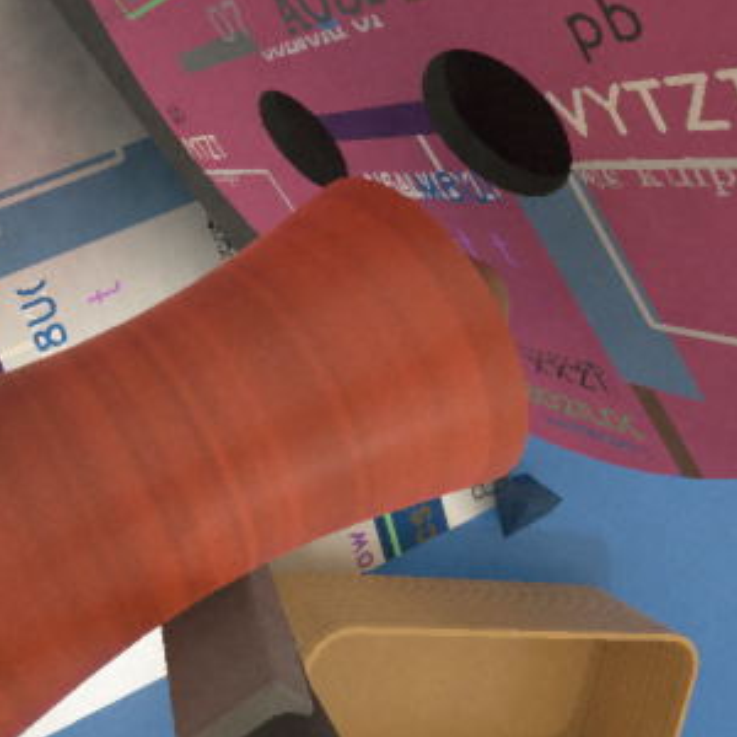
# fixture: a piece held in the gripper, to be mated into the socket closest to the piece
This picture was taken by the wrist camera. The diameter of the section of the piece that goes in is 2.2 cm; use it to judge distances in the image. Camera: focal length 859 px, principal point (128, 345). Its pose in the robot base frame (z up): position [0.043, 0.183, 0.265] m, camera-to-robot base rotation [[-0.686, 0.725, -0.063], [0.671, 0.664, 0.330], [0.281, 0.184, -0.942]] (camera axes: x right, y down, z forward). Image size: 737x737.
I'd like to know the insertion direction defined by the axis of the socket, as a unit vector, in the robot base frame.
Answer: [-1.00, 0.09, 0.00]

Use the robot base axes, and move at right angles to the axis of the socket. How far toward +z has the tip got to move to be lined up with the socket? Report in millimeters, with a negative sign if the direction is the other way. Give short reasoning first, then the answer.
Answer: Move toward the bottom of the picture ≈ -14.4 mm, along [0.08, 0.88, 0.48]
Move further from the camera ≈ -9.0 mm, along [0.04, 0.47, -0.88]
z: -14.4 × 0.48 + -9.0 × -0.88 = 1.0 mm
=> 1.0

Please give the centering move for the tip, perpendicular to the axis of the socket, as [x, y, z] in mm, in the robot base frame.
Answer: [-1.6, -16.9, 1.1]

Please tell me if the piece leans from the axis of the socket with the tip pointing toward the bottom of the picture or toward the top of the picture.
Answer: down

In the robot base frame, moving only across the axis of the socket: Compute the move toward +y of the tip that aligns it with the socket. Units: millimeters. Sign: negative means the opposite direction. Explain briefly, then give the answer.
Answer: Move toward the bottom of the picture ≈ -14.4 mm, along [0.08, 0.88, 0.48]
Move further from the camera ≈ -9.0 mm, along [0.04, 0.47, -0.88]
y: -14.4 × 0.88 + -9.0 × 0.47 = -16.9 mm
=> -16.9

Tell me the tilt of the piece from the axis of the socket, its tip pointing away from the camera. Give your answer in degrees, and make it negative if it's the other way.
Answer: 9

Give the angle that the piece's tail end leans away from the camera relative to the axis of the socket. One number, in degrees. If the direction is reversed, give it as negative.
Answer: -9

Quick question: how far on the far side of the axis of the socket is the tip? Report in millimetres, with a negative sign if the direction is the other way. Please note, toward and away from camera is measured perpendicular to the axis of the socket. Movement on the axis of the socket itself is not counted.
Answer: 9.0

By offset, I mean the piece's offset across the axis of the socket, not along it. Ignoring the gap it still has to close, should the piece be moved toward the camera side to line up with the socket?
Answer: Yes

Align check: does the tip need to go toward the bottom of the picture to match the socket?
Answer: no

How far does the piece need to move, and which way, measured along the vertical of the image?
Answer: 14.4 mm toward the top
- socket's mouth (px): (492, 126)
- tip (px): (484, 290)
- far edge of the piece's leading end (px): (467, 300)
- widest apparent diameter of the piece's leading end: 71 px
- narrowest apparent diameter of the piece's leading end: 40 px
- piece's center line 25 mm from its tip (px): (321, 373)
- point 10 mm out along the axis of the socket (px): (434, 178)
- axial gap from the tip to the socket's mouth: 11.7 mm
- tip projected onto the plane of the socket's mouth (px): (547, 231)
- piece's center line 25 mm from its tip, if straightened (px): (344, 419)
